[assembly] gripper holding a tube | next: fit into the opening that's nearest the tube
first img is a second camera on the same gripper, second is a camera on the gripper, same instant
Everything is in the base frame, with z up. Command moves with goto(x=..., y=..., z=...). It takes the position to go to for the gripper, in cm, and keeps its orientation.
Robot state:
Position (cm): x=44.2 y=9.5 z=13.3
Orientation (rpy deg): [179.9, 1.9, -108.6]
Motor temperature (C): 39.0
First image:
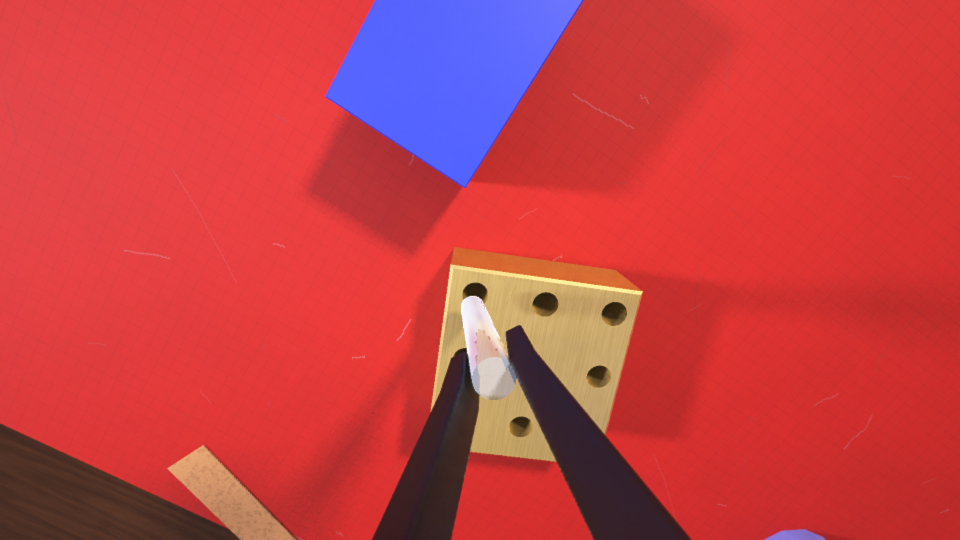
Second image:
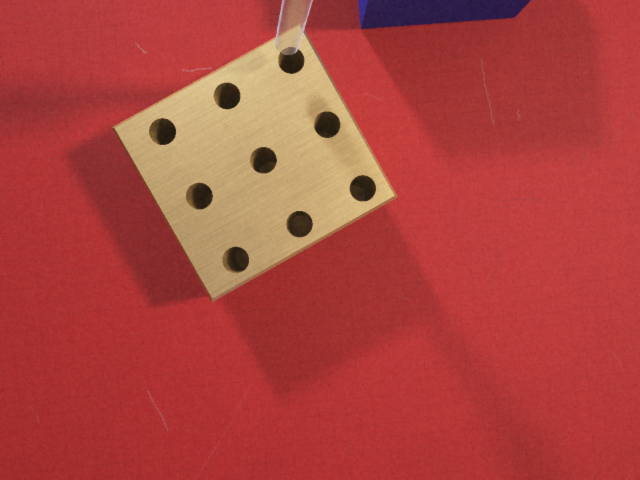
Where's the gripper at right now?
x=44.2 y=9.5 z=13.3
